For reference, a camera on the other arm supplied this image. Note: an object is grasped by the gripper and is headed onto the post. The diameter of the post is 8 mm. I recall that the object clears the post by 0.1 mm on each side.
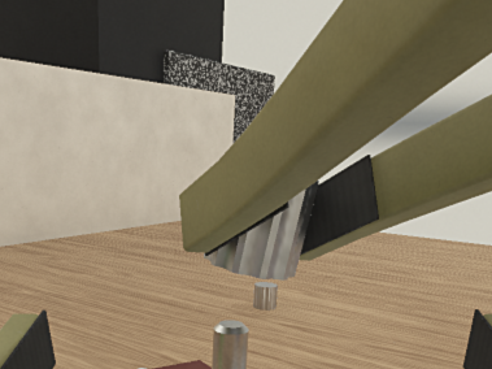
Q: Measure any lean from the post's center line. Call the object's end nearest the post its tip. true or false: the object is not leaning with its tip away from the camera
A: false
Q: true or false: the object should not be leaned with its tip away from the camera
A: true
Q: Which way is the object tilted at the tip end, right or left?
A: Left
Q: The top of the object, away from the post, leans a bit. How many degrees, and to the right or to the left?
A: 9.1° to the right
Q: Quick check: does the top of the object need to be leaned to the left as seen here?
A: Yes.
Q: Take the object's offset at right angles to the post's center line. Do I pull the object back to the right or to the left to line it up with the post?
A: left
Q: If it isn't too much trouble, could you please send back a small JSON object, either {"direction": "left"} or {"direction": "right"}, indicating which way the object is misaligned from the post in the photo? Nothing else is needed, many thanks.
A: {"direction": "right"}
